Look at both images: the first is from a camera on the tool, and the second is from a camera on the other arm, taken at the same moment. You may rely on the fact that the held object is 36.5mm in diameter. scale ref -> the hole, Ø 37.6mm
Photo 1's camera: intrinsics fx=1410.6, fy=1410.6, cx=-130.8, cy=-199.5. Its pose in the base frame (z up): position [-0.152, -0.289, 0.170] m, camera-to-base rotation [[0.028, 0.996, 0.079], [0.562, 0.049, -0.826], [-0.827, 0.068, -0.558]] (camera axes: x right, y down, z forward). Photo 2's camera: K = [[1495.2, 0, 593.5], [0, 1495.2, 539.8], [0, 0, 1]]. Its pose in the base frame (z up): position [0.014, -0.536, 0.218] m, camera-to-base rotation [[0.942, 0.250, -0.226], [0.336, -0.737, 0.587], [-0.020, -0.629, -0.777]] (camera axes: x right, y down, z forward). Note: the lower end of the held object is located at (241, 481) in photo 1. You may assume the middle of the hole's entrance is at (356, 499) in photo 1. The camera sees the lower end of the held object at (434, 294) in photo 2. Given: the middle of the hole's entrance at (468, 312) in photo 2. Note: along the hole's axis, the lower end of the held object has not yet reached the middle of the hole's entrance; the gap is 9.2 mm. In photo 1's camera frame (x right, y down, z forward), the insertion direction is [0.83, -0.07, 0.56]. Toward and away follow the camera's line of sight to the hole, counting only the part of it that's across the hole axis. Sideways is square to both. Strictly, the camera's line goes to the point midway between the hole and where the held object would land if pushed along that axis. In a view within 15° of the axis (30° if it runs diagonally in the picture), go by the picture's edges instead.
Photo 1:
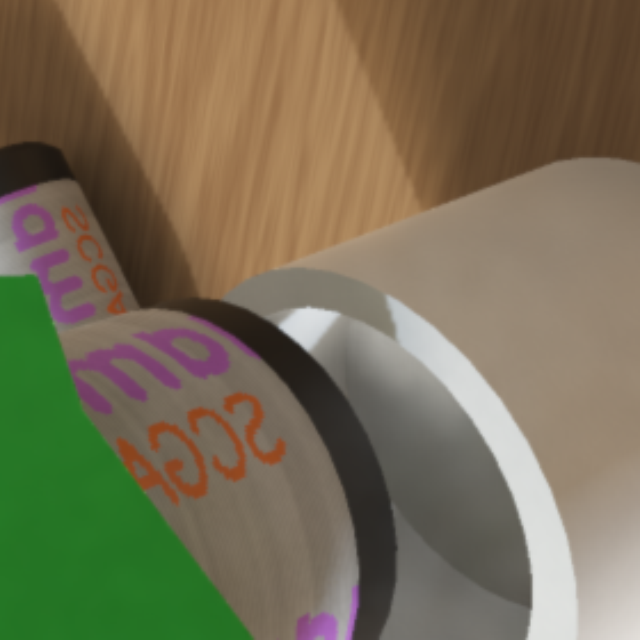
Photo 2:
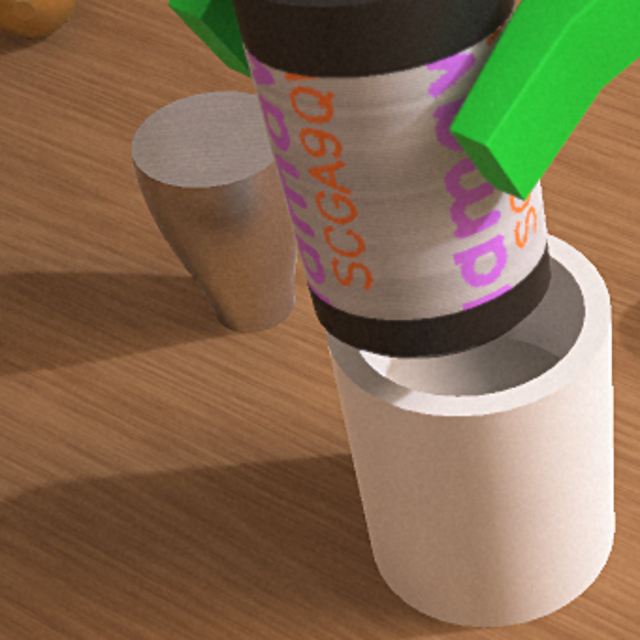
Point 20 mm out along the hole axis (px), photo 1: (219, 573)
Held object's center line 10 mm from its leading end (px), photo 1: (178, 509)
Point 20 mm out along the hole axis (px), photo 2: (457, 213)
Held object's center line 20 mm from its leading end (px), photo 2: (411, 179)
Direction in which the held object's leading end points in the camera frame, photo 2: [0.09, 0.72, 0.69]
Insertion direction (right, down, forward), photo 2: [0.02, 0.63, 0.78]
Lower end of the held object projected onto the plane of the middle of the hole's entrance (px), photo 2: (440, 338)
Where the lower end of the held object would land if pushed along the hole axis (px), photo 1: (300, 452)
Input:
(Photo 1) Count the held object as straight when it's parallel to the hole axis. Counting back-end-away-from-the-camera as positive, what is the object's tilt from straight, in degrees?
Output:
-8.1 degrees
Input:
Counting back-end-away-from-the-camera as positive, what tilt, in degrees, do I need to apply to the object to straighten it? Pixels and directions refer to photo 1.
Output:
8.1 degrees
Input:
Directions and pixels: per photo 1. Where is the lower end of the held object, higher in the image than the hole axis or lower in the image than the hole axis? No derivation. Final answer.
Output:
Higher
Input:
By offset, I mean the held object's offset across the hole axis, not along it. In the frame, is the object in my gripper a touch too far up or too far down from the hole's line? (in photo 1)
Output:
up
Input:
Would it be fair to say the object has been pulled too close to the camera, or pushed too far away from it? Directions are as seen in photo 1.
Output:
pushed
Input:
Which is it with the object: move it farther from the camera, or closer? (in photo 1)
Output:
Move it closer to the camera, 3.8 mm.
